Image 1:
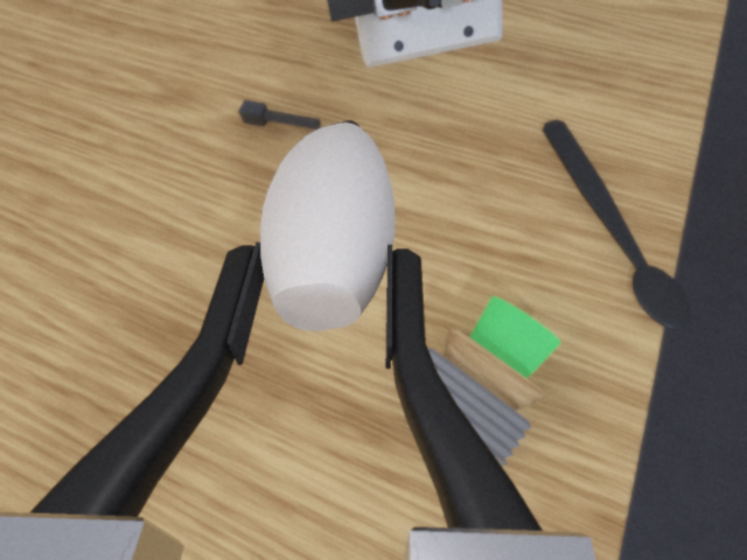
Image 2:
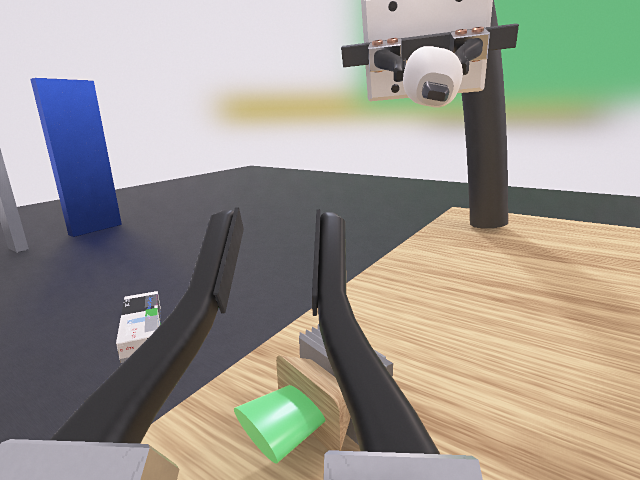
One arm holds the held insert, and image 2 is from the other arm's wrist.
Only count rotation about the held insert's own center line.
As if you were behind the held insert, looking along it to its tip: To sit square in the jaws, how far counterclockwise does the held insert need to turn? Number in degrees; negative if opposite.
-16
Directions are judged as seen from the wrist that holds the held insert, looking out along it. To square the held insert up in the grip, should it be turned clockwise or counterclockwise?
clockwise
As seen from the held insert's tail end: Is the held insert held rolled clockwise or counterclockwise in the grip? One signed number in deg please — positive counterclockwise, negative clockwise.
16
